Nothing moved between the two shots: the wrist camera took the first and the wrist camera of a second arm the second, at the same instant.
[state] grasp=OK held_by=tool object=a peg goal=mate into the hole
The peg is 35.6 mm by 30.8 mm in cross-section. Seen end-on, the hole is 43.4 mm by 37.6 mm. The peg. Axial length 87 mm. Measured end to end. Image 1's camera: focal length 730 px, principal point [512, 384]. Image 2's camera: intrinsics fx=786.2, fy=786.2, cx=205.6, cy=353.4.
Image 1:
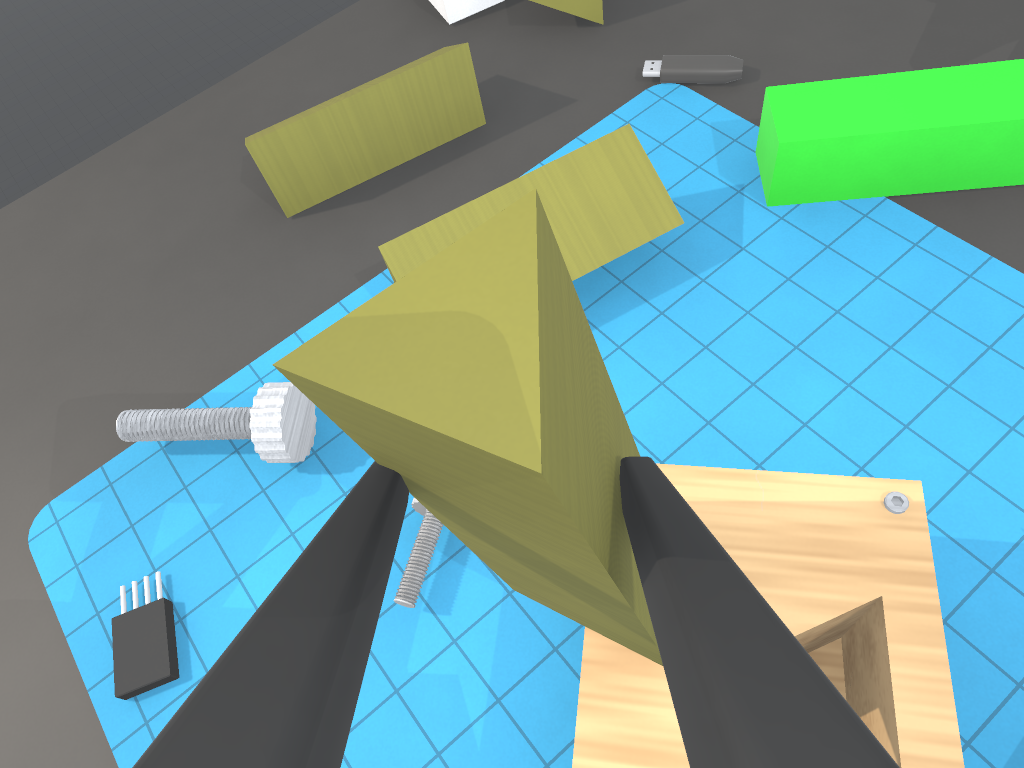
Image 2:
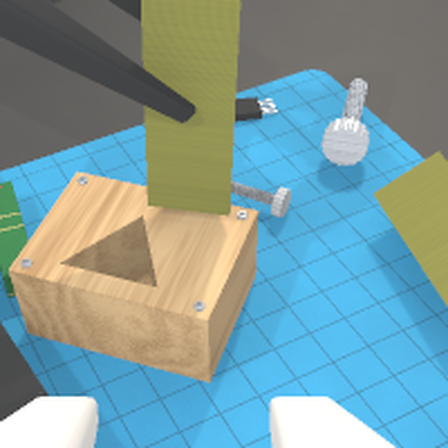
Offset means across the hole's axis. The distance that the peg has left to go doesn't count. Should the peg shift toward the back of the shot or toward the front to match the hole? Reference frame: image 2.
Toward the front
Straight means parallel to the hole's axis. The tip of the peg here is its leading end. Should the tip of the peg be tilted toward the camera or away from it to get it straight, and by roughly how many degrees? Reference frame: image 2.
Away from the camera, 9°
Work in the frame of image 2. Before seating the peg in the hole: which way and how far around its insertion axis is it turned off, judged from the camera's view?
counterclockwise 8°
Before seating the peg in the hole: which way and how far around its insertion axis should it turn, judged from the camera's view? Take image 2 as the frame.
clockwise 8°
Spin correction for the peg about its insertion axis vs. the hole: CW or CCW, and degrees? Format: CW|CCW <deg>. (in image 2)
CW 8
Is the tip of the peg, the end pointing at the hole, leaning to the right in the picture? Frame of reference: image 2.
No
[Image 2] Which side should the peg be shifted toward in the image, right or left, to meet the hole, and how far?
Left, 33.1 mm
